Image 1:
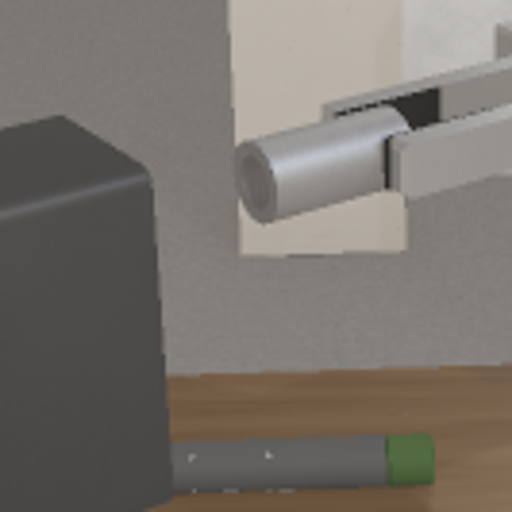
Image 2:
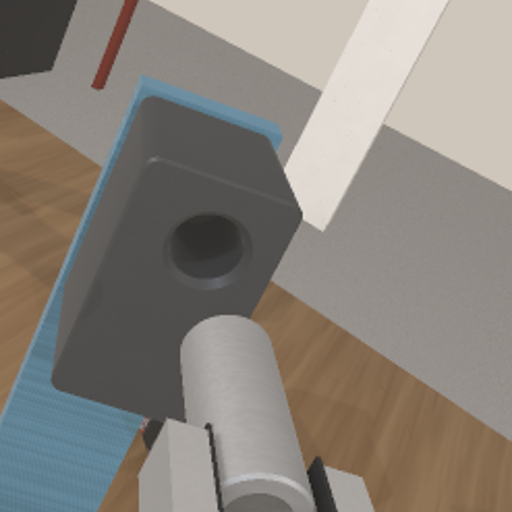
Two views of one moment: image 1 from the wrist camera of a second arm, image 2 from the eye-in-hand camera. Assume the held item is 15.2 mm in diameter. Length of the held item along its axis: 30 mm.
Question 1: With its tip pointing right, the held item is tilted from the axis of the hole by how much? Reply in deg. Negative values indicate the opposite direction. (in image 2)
0
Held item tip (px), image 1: (255, 182)
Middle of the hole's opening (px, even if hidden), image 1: (104, 223)
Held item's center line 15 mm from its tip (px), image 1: (325, 163)
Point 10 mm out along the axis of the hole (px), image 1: (157, 209)
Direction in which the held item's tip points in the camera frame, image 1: [-0.85, 0.21, -0.48]
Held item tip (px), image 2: (226, 353)
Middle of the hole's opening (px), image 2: (207, 251)
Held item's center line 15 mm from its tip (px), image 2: (239, 425)
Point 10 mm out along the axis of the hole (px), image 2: (213, 281)
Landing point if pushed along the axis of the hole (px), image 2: (207, 251)
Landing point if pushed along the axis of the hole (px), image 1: (104, 223)
